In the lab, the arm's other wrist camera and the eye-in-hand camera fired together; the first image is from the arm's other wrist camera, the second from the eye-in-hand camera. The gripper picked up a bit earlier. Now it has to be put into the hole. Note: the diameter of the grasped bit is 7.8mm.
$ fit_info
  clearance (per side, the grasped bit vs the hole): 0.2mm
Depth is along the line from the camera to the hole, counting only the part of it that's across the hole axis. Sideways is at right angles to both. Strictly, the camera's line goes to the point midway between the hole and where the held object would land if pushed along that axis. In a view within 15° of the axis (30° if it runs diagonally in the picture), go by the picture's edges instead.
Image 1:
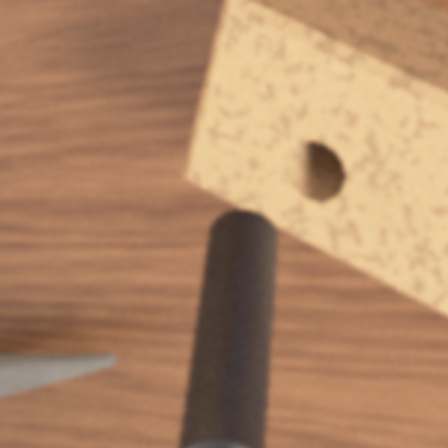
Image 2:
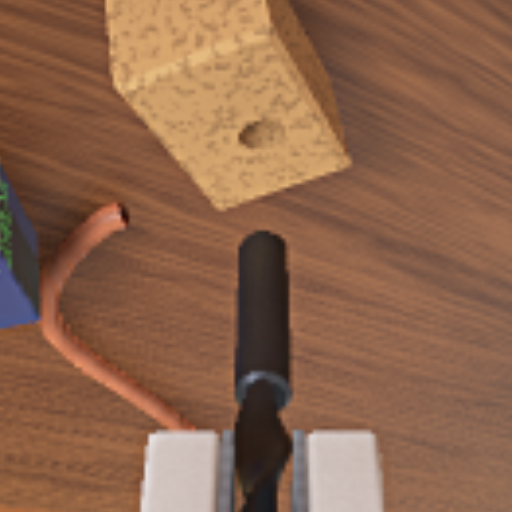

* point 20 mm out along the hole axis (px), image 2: [280, 228]
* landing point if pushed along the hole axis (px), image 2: [242, 135]
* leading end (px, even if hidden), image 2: [263, 248]
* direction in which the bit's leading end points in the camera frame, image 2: [0.00, -0.74, 0.67]
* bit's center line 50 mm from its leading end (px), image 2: [263, 468]
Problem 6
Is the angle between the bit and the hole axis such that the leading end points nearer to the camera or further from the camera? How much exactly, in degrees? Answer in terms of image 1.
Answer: further, 12°
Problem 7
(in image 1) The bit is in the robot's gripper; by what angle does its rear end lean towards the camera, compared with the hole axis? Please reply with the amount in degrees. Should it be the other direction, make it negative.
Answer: 12
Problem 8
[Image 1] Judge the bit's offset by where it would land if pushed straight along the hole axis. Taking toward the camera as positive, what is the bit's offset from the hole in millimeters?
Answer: 3.5 mm
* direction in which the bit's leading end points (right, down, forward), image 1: [0.08, -0.67, 0.74]
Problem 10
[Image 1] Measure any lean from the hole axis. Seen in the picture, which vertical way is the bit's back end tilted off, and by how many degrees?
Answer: Down, 24°
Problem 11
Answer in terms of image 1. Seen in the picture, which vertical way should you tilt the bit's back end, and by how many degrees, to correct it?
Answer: Up, 24°
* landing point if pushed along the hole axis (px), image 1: [335, 157]
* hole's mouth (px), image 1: [316, 171]
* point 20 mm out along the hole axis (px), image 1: [240, 235]
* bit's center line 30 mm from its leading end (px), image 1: [224, 424]
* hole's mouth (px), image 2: [262, 134]
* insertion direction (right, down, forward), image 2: [-0.15, -0.94, 0.29]
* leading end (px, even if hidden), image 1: [243, 234]
